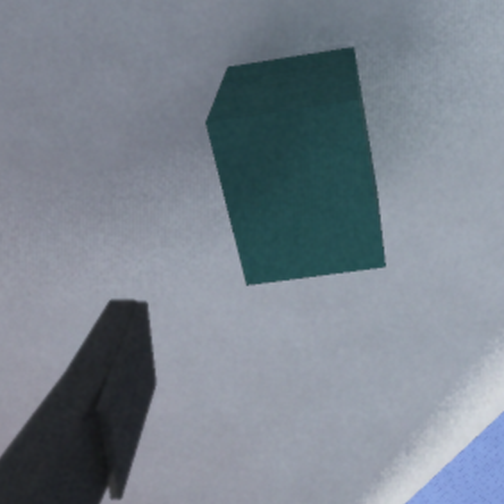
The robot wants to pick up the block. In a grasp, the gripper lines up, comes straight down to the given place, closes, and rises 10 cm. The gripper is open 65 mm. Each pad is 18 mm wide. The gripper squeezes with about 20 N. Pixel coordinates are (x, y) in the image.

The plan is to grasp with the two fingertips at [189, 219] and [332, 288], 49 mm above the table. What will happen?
It slips out as the fingers close.
